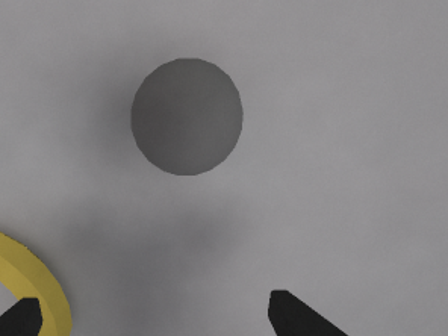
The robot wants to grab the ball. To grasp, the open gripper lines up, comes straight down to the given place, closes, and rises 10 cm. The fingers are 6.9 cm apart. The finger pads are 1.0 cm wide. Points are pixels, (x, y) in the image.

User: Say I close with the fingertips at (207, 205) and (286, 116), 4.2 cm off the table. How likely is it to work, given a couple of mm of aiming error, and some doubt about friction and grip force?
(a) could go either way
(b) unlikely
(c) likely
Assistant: b
